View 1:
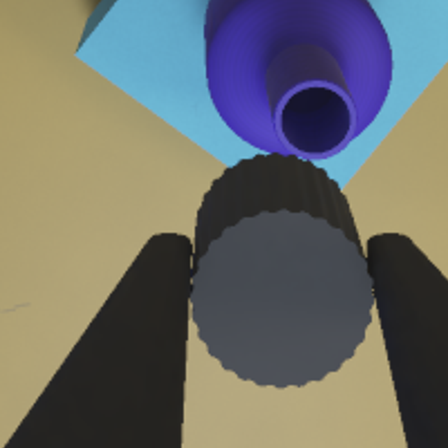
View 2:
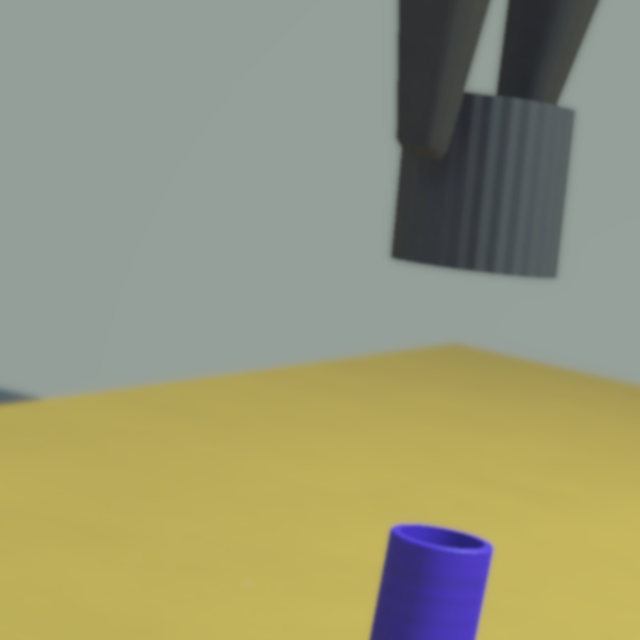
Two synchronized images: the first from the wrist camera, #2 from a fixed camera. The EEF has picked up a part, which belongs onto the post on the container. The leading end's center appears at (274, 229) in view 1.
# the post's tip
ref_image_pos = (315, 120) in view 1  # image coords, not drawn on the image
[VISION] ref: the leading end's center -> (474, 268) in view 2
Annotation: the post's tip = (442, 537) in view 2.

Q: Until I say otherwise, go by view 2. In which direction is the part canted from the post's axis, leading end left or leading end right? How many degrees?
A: 5° right
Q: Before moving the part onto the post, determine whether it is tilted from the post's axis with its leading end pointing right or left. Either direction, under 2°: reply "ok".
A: Right
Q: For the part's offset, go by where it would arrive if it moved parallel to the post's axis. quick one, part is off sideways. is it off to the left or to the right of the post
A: to the left
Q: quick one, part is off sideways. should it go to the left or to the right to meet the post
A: to the right
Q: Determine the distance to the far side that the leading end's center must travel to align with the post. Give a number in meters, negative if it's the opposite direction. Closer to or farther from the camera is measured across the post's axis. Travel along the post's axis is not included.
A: +0.0081
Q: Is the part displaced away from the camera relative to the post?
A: No
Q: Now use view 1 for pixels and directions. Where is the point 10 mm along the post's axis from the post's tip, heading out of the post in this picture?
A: (323, 146)
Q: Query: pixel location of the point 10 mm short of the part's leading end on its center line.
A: (278, 265)
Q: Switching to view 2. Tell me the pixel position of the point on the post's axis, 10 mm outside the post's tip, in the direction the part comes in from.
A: (458, 454)
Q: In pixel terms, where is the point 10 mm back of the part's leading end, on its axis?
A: (483, 176)
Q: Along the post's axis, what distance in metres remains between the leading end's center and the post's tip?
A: 0.0321 m
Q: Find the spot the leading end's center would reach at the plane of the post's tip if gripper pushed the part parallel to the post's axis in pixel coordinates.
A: (420, 547)
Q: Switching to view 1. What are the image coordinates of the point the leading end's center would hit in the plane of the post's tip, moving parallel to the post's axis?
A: (257, 129)
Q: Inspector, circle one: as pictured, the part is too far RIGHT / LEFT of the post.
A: Left
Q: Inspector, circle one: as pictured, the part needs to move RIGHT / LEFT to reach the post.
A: Right
